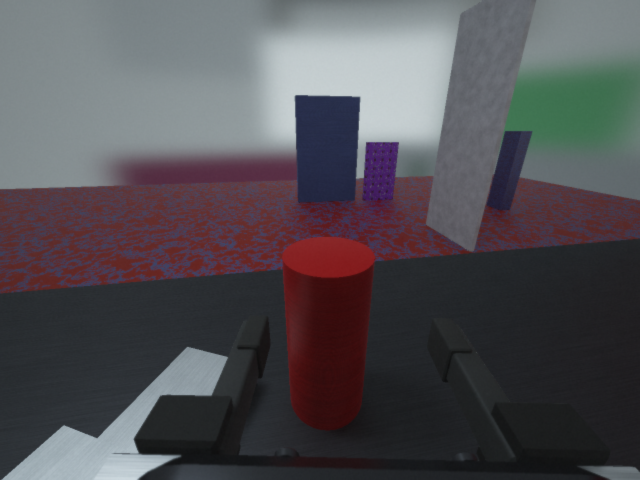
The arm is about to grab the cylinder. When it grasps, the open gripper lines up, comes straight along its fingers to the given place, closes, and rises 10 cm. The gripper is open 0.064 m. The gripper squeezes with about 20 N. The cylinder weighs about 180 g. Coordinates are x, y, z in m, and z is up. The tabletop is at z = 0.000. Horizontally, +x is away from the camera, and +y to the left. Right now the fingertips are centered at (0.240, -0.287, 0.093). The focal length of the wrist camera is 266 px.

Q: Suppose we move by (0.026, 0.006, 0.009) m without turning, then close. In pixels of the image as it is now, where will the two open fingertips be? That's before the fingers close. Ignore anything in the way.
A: (264, 278) and (398, 280)

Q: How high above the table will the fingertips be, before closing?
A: 0.101 m

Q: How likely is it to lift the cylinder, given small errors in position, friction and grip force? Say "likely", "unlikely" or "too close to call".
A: unlikely
